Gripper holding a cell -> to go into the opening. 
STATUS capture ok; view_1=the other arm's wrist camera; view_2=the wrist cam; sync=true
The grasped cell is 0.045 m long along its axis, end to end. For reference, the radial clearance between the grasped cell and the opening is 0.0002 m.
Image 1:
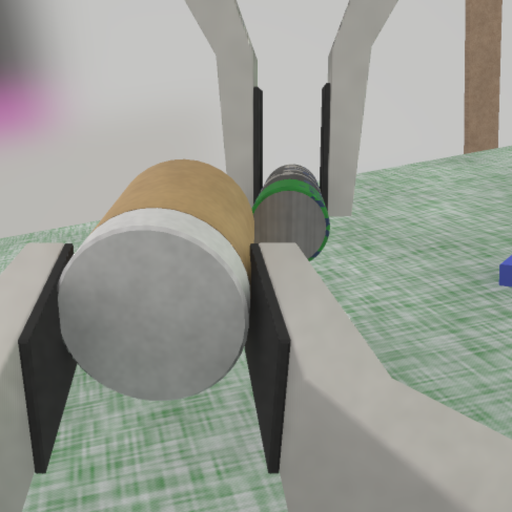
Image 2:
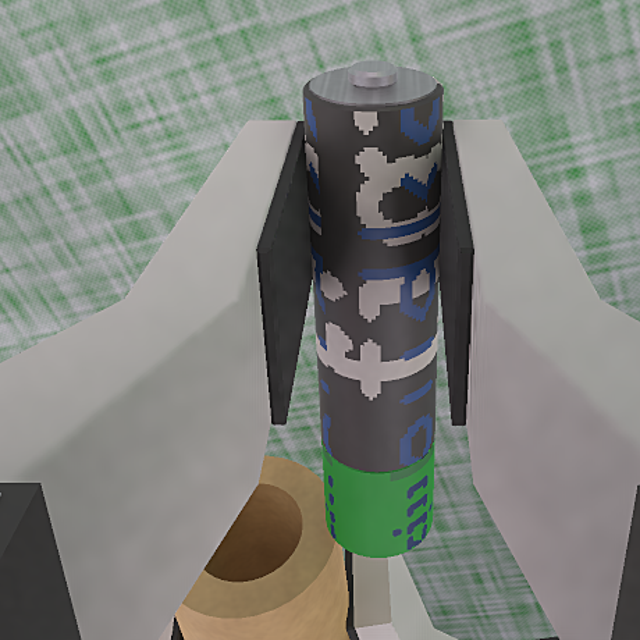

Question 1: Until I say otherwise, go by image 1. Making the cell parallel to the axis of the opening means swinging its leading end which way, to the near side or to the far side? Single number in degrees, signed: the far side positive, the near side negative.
9

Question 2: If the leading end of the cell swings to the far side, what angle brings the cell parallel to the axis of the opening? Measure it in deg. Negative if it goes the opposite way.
9

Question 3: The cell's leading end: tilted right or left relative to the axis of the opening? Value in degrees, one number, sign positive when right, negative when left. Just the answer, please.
-4

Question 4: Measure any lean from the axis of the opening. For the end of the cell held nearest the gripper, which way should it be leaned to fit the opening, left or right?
left

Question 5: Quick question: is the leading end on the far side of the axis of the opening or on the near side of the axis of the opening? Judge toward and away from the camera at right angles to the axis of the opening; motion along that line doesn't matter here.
near side

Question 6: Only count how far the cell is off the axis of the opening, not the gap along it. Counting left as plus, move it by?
13 mm

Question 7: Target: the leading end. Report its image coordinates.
(287, 228)

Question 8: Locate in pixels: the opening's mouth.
(184, 229)

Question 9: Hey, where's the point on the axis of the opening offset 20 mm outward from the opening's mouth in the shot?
(199, 188)

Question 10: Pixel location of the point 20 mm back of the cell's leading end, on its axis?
(289, 207)

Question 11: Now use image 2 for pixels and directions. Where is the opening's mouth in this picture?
(247, 529)

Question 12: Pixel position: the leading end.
(379, 517)

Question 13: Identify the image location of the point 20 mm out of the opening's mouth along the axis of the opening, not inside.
(212, 390)

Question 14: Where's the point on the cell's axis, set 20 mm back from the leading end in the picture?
(376, 349)

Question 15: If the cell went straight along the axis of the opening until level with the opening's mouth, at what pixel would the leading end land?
(379, 522)

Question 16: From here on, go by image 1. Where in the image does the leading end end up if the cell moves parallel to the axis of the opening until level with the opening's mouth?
(288, 230)
